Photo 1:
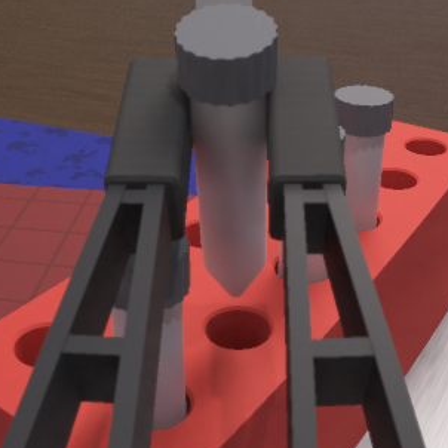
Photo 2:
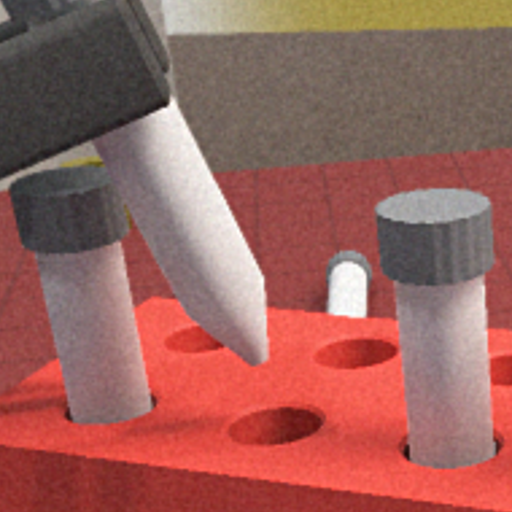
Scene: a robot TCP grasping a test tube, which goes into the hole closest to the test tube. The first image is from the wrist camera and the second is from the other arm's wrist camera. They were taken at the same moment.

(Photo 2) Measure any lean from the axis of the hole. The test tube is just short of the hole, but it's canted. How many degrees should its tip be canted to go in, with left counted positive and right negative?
+18°
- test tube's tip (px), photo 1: (235, 291)
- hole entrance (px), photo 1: (238, 327)
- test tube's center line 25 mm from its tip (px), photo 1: (231, 190)
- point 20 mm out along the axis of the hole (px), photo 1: (239, 231)
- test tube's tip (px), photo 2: (259, 361)
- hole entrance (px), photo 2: (274, 422)
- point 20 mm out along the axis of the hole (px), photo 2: (252, 271)
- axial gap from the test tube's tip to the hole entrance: 8.3 mm
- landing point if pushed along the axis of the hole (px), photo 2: (268, 422)
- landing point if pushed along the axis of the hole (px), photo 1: (235, 329)
